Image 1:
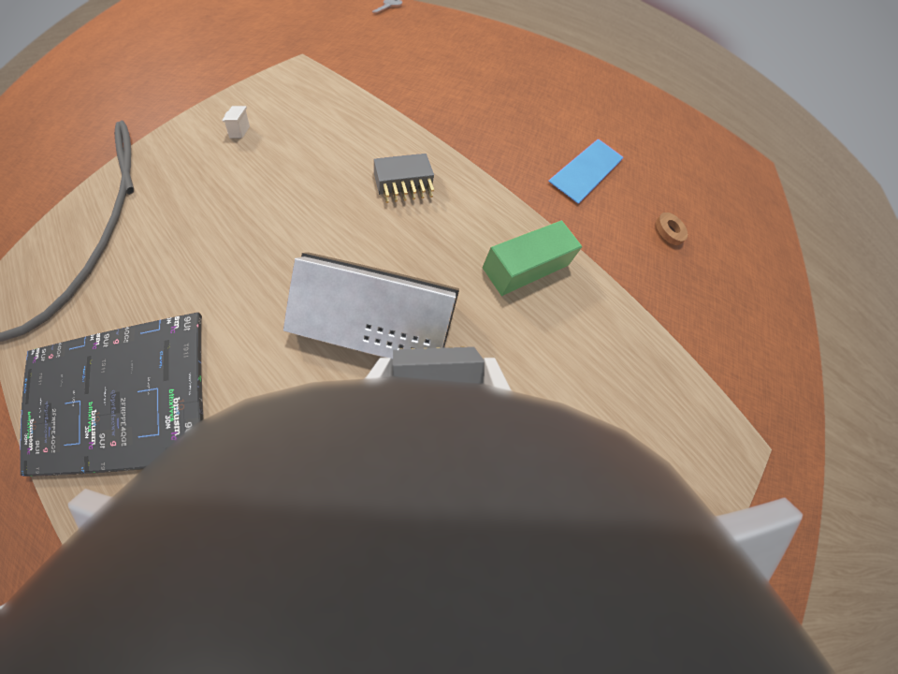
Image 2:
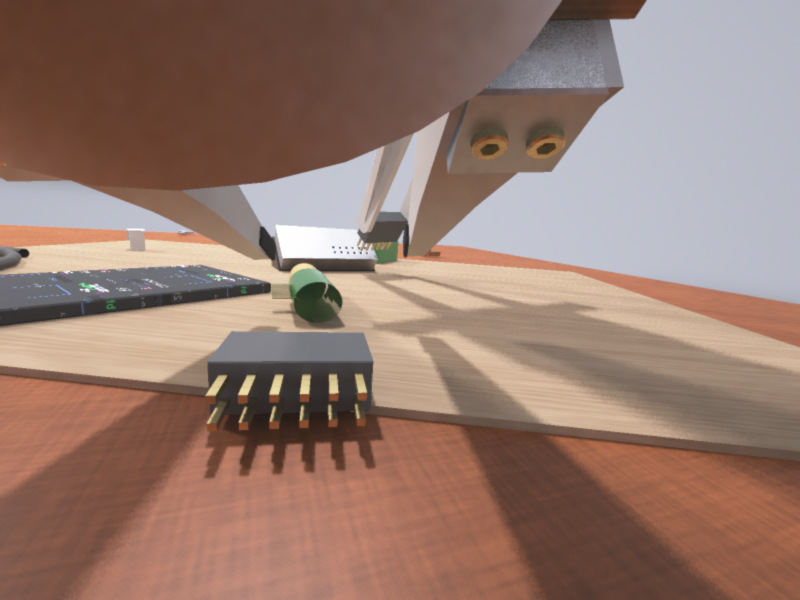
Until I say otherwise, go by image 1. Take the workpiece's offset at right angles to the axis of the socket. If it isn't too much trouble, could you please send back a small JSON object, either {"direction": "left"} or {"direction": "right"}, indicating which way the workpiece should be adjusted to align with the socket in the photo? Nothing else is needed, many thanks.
{"direction": "left"}
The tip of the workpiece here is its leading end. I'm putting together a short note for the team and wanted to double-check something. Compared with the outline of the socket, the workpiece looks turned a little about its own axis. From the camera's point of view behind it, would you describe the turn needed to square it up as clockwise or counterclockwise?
Clockwise
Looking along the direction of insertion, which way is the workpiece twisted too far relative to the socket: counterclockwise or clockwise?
counterclockwise
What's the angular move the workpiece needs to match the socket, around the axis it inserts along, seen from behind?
14 degrees clockwise
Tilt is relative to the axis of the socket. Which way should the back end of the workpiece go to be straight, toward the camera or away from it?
Away from the camera, by 3°.
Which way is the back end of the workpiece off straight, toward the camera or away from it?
Toward the camera, by 3°.
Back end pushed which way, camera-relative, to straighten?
Away from the camera.
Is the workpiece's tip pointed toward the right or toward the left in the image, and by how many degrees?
Toward the left, 7°
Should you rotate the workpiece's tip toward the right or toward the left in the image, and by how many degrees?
Toward the right, 7°
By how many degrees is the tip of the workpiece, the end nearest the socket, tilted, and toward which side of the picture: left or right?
7° to the left
